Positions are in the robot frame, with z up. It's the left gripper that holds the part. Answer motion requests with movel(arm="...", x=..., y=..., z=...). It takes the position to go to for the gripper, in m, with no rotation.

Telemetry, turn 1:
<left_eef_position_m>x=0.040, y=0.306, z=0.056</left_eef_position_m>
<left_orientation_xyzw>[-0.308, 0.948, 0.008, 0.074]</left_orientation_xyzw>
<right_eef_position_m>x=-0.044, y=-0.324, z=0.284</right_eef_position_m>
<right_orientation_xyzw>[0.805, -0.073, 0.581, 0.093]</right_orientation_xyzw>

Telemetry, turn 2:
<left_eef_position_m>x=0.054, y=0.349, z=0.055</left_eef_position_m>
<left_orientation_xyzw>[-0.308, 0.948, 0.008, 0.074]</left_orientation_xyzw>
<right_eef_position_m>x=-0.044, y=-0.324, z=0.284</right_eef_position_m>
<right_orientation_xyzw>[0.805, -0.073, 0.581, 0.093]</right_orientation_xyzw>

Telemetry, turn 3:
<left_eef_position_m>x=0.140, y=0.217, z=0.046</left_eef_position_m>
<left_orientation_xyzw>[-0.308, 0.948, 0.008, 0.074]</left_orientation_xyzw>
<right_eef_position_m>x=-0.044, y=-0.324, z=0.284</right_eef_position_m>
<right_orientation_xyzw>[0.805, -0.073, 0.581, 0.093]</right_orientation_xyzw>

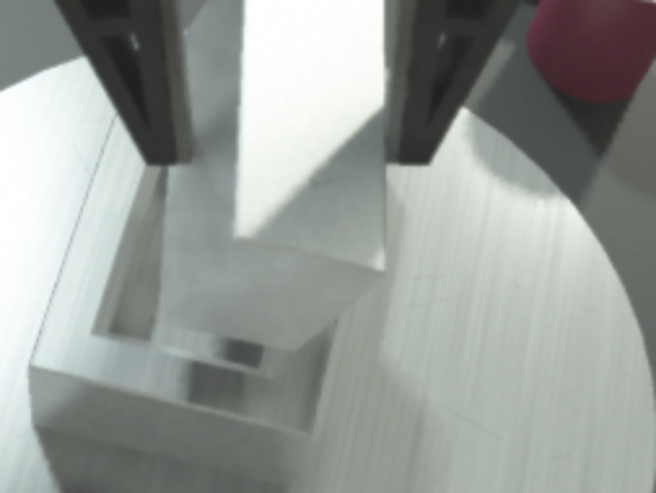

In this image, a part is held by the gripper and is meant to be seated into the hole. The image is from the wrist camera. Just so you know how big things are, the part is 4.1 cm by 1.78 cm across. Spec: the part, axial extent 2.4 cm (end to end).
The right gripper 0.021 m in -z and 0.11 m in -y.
movel(arm="right", x=-0.044, y=-0.434, z=0.263)

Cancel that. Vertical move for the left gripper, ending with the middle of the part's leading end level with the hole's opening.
movel(arm="left", x=0.140, y=0.217, z=0.035)
